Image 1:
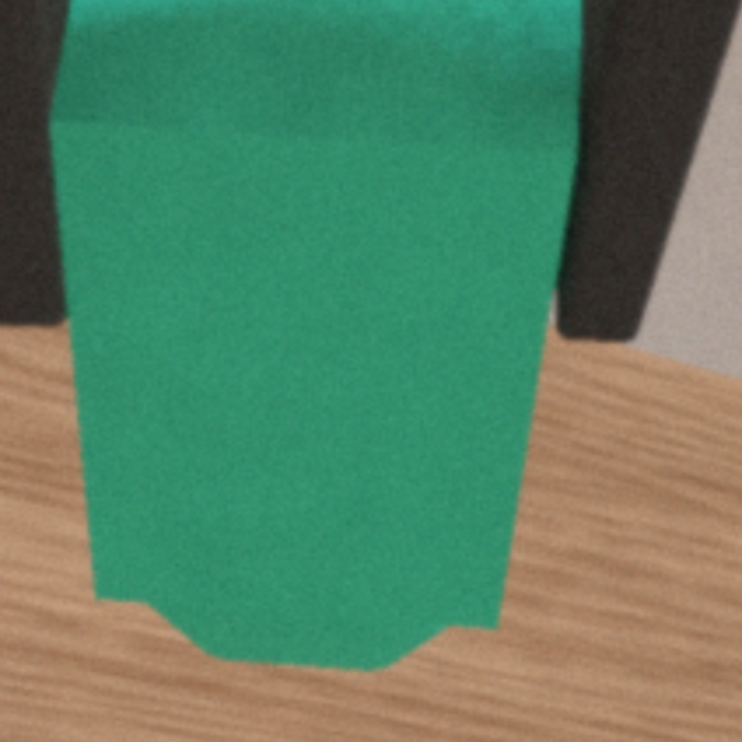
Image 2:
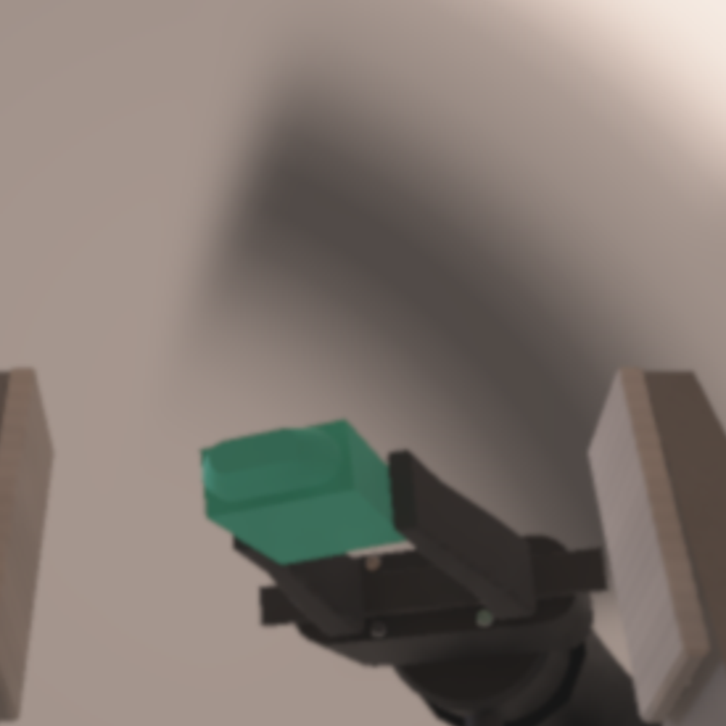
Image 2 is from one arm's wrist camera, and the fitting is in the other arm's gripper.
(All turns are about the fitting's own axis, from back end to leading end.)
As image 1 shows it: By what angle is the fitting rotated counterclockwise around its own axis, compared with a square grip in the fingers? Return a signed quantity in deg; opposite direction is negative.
-3.1
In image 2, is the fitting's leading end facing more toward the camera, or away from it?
Toward
